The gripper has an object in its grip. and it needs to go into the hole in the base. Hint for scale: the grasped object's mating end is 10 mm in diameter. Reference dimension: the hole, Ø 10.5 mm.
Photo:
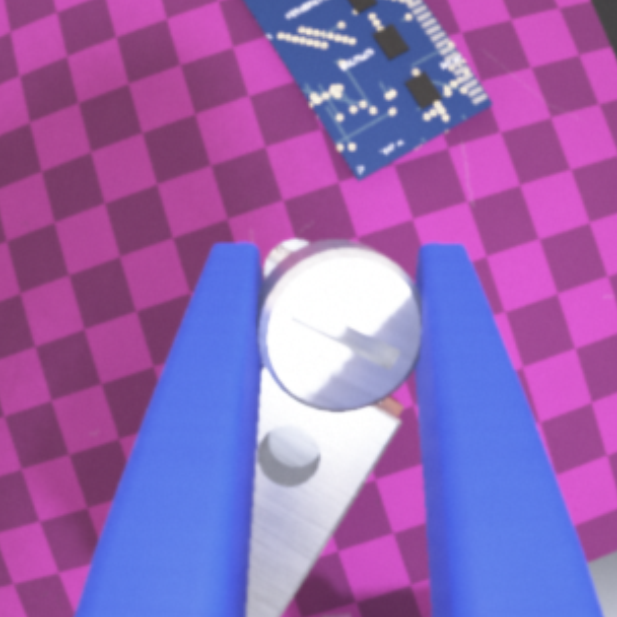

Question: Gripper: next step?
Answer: Swing the object's rear end 12 degrees to the left and 17 degrees toward the top of the picture, pivoting on its tip. Shift the object 1.4 mm to the left and 29.9 mm toward the bottom of the picture. Then guide it straight in.
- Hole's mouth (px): (288, 455)
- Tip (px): (294, 270)
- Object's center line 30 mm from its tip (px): (334, 320)
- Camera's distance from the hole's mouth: 12.4 cm
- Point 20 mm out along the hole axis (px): (279, 477)
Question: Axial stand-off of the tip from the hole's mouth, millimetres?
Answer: Hard to tell from nearly end-on: about 0 to 14 mm. A side view would settle it.
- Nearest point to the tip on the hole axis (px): (286, 462)
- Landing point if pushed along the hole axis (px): (297, 274)
